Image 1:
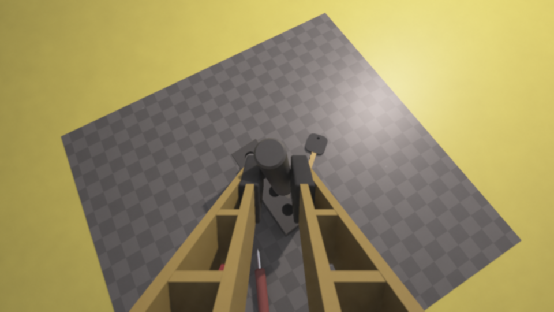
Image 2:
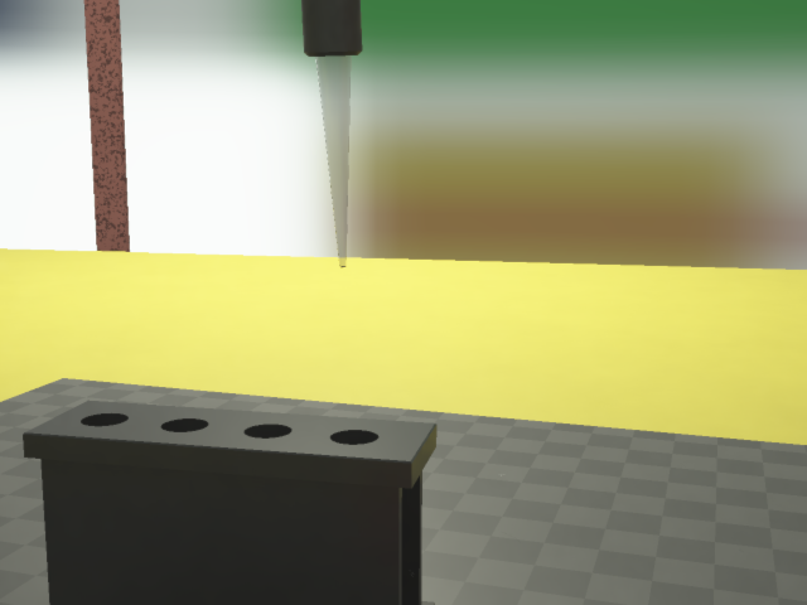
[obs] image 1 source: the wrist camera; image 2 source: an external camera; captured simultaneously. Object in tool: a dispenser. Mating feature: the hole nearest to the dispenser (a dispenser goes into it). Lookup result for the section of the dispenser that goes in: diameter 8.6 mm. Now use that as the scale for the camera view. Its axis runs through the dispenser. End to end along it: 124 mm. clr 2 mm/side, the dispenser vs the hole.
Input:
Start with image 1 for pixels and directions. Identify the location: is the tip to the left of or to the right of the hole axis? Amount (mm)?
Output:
left, 0.2 mm
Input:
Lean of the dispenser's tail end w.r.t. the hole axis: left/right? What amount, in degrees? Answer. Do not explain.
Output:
left, 5°
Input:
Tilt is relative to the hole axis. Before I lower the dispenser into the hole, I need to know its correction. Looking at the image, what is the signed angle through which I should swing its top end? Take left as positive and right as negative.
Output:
-5°
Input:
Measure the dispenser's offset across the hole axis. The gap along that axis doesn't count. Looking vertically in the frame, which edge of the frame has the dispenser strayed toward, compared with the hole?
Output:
The top edge
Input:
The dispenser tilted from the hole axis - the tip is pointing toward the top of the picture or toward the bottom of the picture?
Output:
up
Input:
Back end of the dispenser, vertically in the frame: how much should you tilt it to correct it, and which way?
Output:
2°, up
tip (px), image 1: (288,197)
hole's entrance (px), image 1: (287,209)
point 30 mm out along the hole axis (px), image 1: (288,204)
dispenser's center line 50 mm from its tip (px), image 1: (283,186)
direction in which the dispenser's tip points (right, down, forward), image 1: [0.10, 0.30, 0.95]
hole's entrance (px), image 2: (354,437)
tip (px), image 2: (342,266)
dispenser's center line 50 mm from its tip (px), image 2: (333,64)
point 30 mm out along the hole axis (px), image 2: (353,323)
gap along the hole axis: 44.0 mm
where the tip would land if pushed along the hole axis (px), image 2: (344,433)
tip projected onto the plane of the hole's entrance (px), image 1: (287,205)
